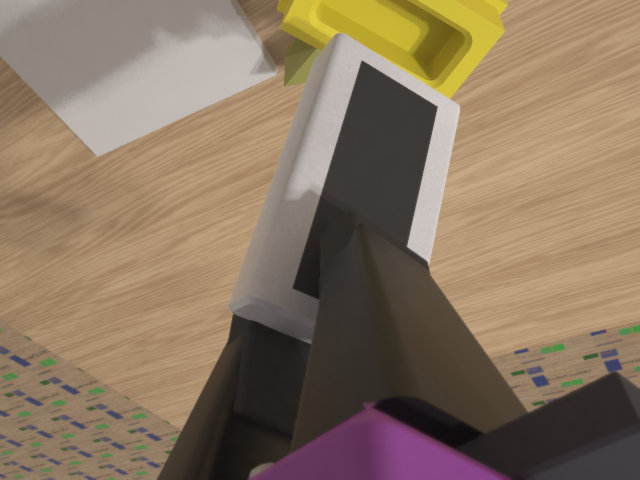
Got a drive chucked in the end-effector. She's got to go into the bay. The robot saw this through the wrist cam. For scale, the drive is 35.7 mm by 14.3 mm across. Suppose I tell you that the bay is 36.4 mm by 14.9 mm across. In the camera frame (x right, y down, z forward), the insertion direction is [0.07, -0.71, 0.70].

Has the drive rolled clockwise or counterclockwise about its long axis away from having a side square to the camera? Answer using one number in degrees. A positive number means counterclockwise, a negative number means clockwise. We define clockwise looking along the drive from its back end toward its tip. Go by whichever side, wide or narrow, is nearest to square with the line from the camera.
-24
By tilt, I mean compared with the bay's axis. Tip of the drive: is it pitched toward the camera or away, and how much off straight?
Toward, 18°
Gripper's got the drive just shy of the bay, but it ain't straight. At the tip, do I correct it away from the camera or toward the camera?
Away
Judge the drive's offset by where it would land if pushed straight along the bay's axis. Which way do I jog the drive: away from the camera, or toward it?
toward
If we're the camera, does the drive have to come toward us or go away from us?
toward us
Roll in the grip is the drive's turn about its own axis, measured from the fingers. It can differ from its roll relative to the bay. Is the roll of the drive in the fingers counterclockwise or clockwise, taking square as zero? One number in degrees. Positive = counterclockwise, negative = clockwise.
10
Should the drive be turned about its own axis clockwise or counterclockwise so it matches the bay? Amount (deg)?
Counterclockwise, 3 degrees
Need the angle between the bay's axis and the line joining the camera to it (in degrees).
25 degrees
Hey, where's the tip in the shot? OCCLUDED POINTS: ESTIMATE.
[388, 82]
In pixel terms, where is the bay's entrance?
[391, 29]
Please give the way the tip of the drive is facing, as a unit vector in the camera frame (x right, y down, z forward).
[0.26, -0.88, 0.39]
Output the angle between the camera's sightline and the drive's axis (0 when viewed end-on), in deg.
49 degrees
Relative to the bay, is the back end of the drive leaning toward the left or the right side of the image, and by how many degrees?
Toward the left side, 14 degrees
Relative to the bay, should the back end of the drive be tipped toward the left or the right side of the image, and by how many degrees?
Toward the right side, 14 degrees
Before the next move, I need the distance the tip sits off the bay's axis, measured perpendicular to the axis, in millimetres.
7.8 mm
